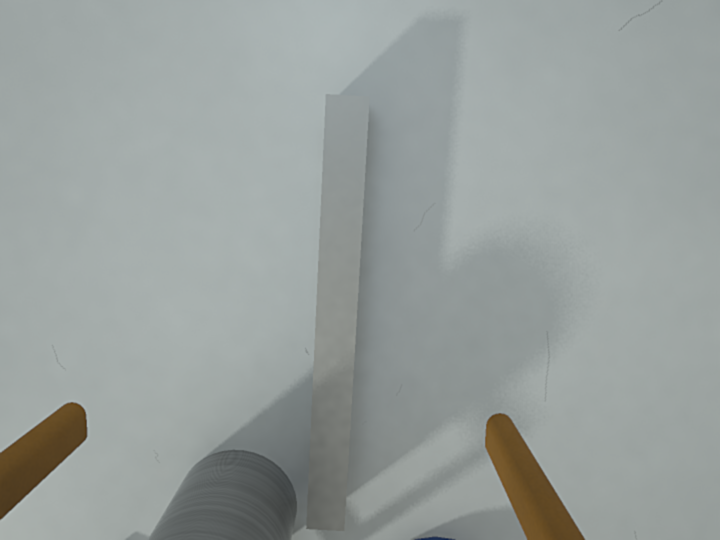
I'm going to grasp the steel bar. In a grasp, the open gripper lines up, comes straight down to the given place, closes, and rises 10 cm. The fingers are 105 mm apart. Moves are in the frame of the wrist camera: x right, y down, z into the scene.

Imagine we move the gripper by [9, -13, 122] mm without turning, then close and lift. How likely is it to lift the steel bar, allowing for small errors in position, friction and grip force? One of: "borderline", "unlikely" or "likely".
borderline
